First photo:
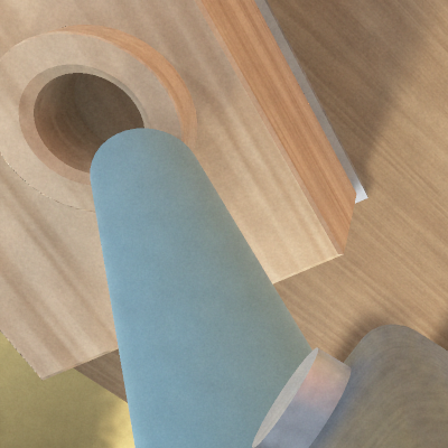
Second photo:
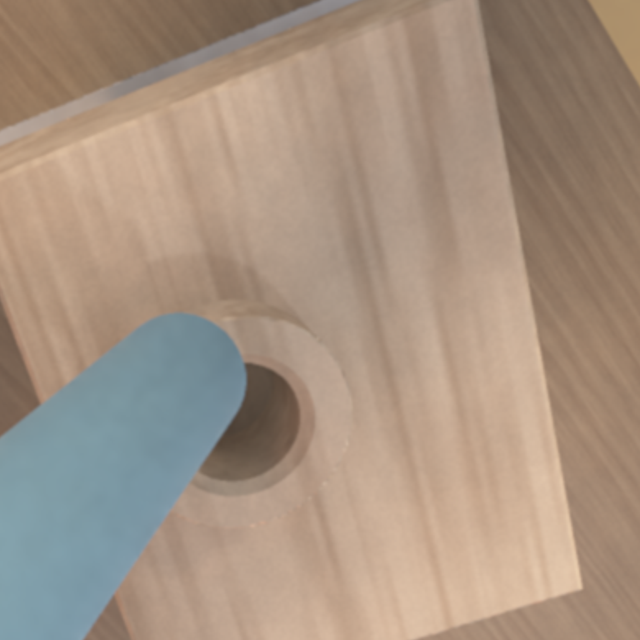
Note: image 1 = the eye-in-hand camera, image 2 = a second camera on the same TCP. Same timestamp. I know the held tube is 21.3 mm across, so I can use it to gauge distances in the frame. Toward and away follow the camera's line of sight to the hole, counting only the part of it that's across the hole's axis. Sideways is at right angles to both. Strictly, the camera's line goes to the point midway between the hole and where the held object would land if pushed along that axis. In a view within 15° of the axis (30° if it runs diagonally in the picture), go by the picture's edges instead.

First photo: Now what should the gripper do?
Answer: Tilt the held tube's rear end 21.6° to the left, pivoting on its tip. Shift the held tube 11.5 mm to the left and 10.1 mm toward the top of the picture. Then guide it straight in.
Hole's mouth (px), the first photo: [86, 127]
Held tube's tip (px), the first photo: [147, 178]
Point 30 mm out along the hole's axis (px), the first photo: [21, 167]
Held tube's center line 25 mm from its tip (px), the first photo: [161, 214]
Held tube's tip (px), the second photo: [179, 378]
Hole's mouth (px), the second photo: [239, 427]
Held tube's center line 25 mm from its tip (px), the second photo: [137, 423]
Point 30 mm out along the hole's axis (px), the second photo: [278, 497]
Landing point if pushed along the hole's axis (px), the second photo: [175, 369]
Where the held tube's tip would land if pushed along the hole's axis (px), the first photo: [155, 171]
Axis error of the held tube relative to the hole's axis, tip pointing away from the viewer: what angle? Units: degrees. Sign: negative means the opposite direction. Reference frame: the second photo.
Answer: 12.1
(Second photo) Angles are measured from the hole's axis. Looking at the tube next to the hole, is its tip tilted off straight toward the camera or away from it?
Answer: Its tip is tilted off away from the camera.
